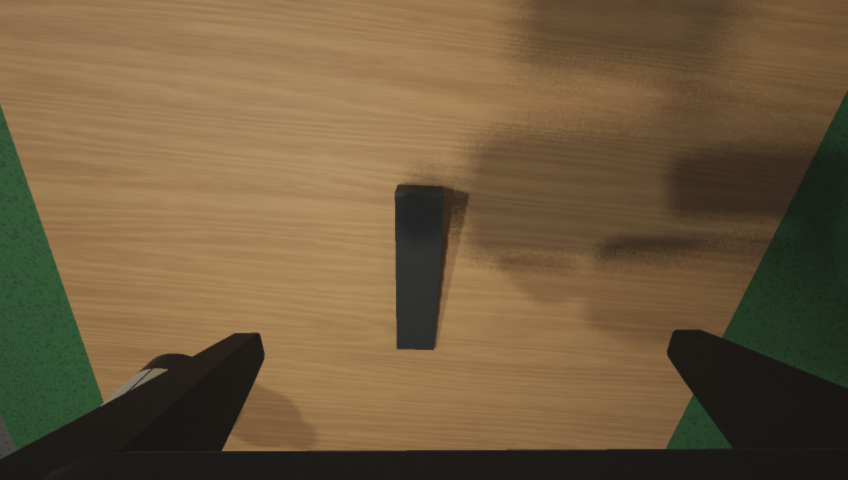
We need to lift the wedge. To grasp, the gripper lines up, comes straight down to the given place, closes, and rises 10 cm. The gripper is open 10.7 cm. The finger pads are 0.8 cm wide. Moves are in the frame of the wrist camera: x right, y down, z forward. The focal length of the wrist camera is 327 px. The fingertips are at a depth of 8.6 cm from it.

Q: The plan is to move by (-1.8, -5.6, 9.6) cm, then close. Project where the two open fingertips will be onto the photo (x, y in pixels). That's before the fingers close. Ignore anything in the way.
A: (315, 189) and (507, 187)

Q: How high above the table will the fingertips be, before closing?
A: 0.8 cm

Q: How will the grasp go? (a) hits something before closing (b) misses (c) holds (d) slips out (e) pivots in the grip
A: c

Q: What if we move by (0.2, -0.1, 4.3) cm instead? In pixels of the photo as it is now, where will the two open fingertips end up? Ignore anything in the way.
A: (321, 306) and (593, 304)

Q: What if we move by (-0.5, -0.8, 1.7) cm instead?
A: (273, 300) and (611, 297)

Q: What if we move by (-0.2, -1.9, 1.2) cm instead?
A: (276, 267) and (633, 264)

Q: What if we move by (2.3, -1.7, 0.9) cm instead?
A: (357, 274) and (726, 271)

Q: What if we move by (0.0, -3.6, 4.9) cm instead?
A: (321, 218) and (579, 216)

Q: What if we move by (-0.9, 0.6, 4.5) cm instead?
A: (295, 323) and (561, 321)

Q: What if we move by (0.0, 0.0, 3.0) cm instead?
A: (304, 317) and (605, 315)
